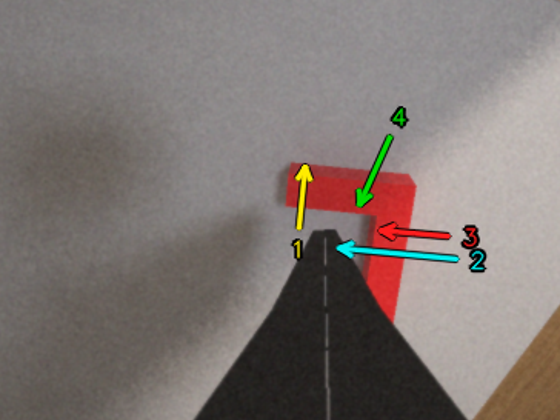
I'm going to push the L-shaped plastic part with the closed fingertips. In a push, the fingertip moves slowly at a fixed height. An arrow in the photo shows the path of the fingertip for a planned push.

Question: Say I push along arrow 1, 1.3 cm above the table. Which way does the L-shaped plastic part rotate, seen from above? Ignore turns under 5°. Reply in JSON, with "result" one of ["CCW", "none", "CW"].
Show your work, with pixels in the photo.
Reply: The push goes from (299, 227) to (305, 166).
In the photo, it goes mostly up.
The center of mass is at (366, 226).
The push's line passes left of the center of mass.
Pushing up, left of the center of mass, turns it clockwise.
Answer: {"result": "CW"}
